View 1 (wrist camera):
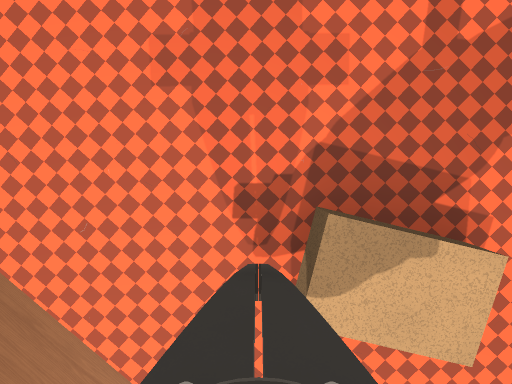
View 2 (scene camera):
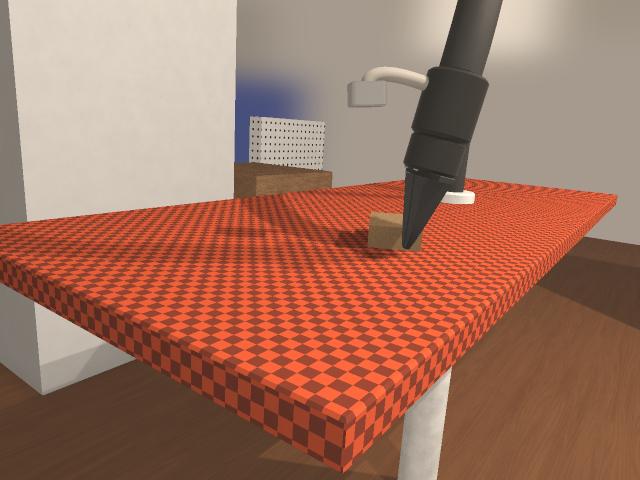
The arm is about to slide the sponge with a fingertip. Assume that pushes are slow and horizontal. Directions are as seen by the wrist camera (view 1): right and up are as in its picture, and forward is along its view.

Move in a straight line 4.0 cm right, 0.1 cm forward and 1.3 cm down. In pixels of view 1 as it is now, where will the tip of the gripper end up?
[327, 288]

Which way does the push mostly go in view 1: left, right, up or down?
right

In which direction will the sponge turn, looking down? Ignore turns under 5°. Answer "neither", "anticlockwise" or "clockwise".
anticlockwise

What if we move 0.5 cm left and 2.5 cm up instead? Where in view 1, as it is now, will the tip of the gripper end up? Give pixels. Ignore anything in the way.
[249, 222]

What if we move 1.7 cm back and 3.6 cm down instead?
[258, 347]

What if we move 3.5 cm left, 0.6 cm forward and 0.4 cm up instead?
[199, 256]

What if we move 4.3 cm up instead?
[258, 191]
